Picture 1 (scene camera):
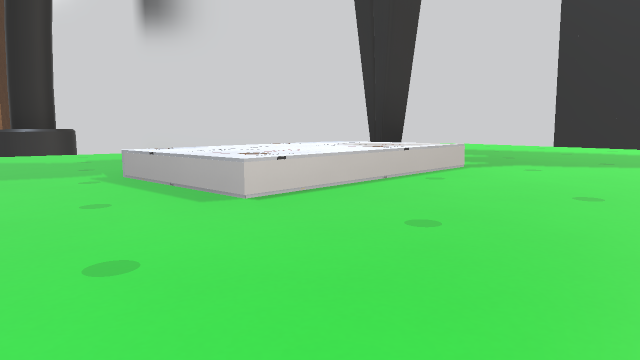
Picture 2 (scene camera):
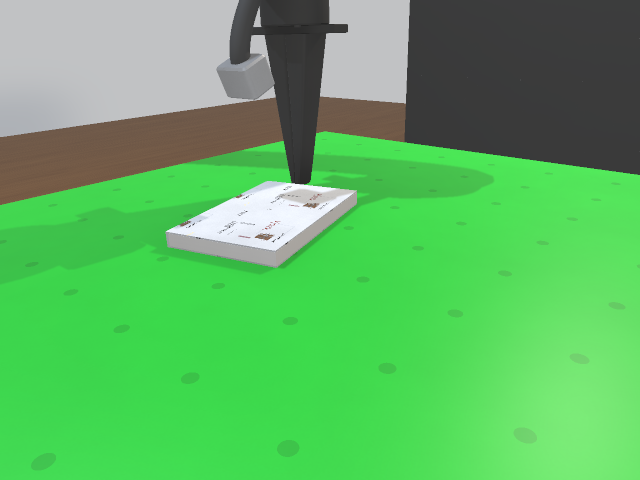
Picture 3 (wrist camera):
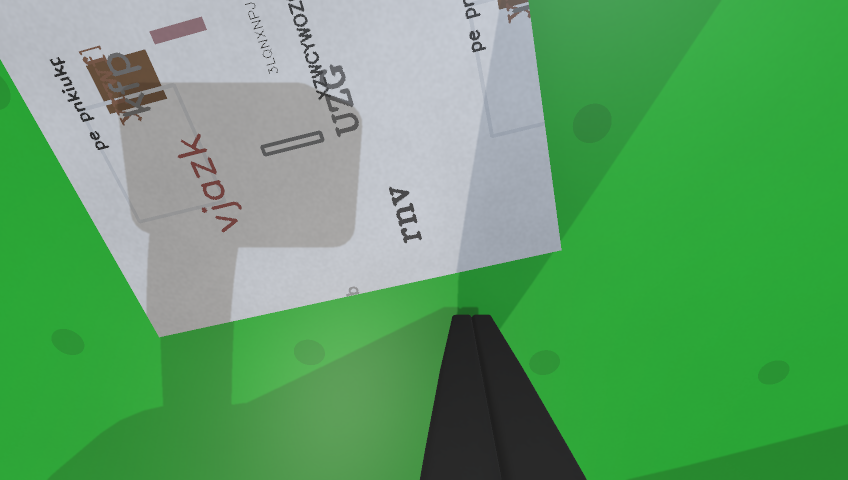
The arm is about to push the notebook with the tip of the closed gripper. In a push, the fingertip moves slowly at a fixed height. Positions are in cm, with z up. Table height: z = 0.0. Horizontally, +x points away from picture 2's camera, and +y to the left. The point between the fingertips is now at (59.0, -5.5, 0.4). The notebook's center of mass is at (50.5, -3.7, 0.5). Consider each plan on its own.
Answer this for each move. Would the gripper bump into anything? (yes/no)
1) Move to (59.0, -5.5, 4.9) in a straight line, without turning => no
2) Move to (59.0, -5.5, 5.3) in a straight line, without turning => no
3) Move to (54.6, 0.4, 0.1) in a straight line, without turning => yes
